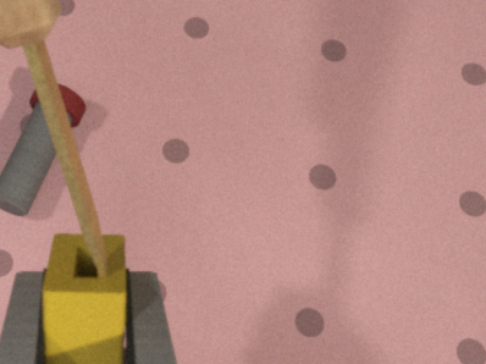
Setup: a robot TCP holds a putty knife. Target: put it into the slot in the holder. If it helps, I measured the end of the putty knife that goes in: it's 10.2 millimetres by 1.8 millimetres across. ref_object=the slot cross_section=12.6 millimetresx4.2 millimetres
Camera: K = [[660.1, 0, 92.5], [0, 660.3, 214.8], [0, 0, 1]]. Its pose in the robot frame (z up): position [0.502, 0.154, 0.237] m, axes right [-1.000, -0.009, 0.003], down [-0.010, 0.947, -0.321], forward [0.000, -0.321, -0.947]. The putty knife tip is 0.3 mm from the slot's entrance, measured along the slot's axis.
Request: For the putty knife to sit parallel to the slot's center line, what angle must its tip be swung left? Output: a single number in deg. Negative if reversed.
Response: 16

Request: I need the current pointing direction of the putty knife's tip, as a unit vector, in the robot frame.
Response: [-0.28, 0.70, -0.66]

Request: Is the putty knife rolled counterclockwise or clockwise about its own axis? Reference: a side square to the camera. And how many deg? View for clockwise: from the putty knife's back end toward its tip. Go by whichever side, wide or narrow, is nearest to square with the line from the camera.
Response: clockwise, 10°

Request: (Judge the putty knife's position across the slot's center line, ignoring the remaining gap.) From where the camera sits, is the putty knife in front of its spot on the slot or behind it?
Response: in front

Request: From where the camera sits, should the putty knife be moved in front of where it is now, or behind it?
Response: behind

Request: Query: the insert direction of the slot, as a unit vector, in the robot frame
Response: [0.00, 0.73, -0.68]

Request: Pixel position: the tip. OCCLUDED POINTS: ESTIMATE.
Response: (104, 267)

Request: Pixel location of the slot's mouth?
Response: (86, 260)

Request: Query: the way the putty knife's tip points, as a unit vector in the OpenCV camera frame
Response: [0.27, 0.87, 0.40]

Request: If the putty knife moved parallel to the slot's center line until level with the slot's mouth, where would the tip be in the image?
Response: (104, 269)
